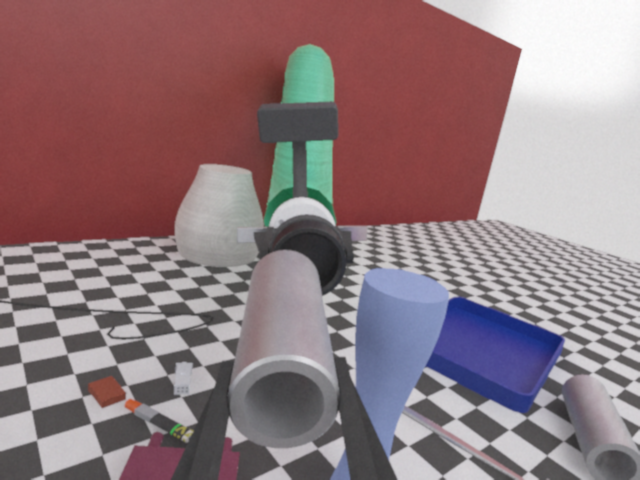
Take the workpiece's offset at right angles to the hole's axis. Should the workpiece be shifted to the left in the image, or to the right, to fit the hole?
It should be shifted to the right.
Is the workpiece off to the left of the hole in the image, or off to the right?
It's off to the left.
